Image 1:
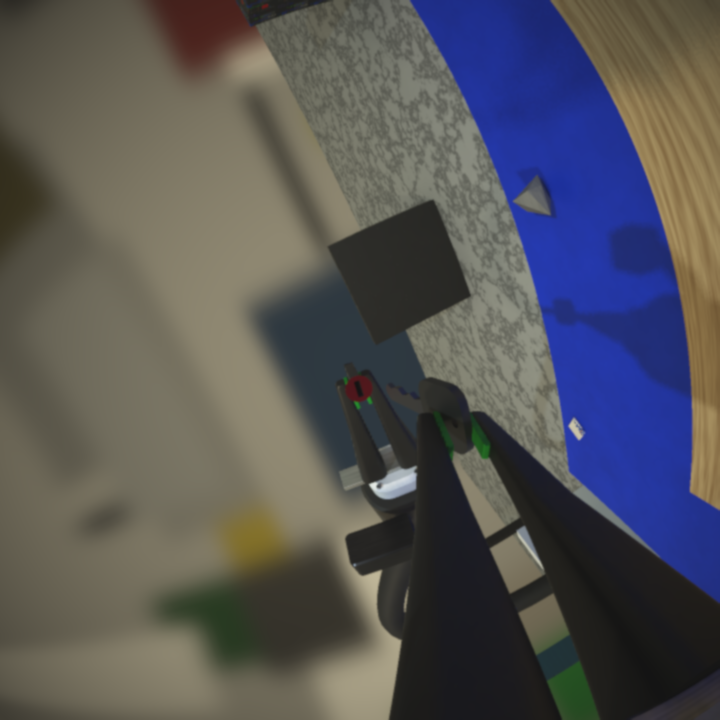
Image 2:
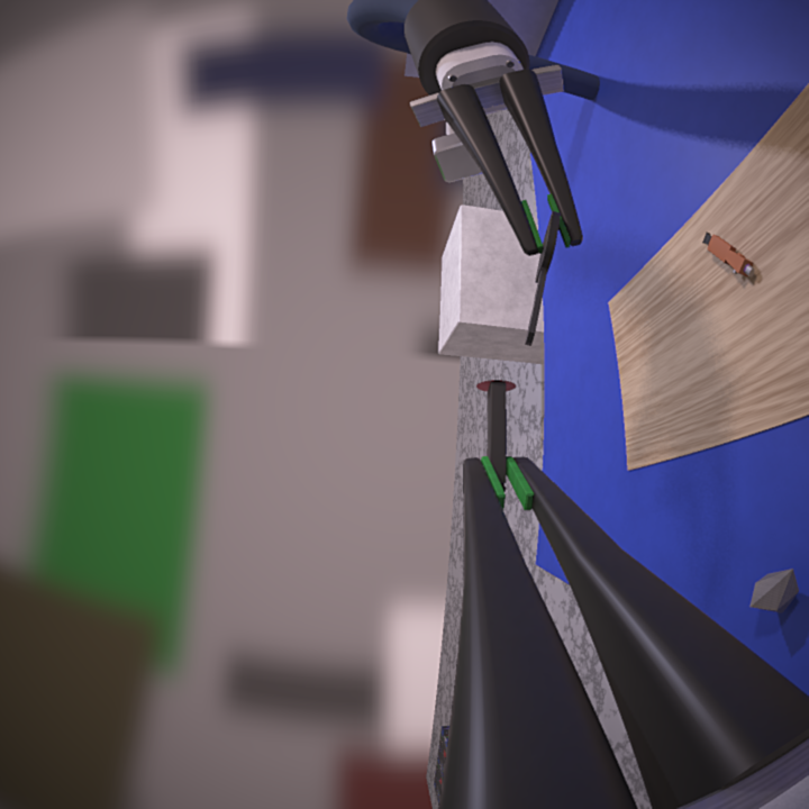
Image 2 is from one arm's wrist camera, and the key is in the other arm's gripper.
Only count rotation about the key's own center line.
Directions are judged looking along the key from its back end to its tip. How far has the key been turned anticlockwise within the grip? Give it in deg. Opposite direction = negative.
+16

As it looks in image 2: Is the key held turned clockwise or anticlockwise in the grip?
clockwise

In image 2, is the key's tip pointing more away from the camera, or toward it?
toward

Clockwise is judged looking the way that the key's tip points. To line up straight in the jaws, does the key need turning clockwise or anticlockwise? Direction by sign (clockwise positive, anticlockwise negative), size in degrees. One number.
+16
